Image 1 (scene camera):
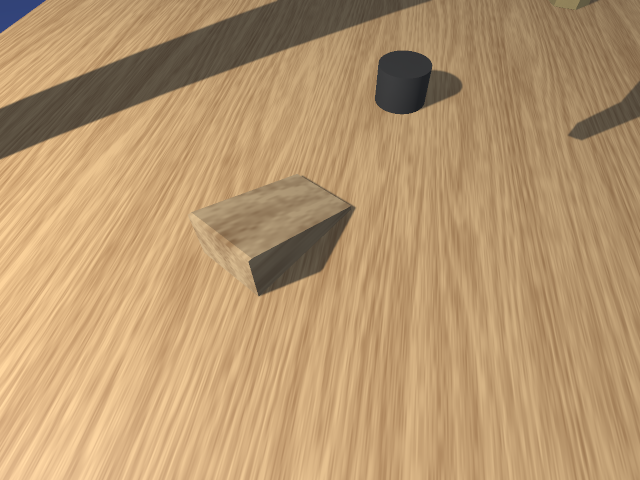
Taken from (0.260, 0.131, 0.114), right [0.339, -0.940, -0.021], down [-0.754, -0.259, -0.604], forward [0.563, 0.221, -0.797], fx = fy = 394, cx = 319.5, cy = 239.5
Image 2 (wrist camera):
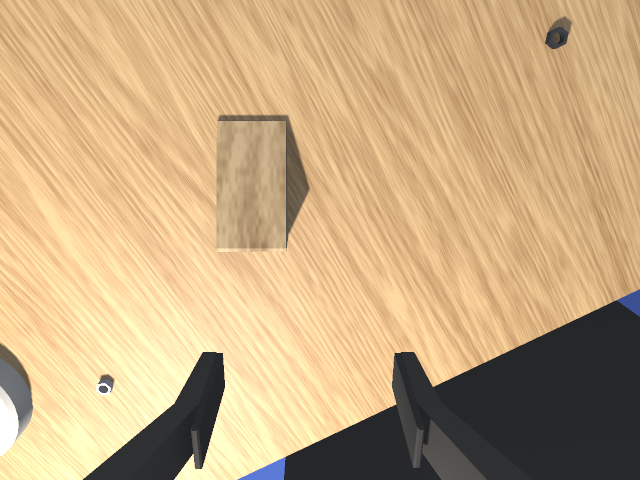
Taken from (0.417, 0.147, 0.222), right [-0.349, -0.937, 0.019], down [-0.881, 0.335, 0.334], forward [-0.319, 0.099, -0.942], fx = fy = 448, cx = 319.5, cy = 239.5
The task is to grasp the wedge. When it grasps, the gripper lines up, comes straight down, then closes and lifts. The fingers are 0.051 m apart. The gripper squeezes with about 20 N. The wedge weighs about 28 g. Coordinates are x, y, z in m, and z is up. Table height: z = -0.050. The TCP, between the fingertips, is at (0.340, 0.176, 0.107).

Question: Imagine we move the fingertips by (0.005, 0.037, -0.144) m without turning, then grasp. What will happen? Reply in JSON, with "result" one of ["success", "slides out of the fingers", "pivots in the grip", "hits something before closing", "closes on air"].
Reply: {"result": "success"}
